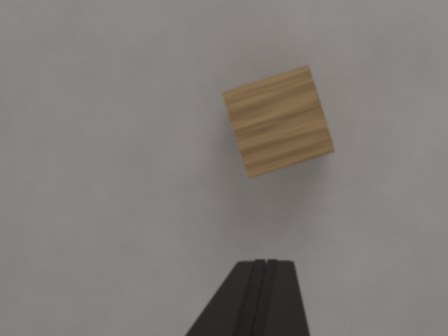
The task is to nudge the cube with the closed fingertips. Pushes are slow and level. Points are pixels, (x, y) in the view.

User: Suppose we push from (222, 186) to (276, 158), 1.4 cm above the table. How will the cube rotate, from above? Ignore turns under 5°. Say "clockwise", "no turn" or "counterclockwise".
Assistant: counterclockwise
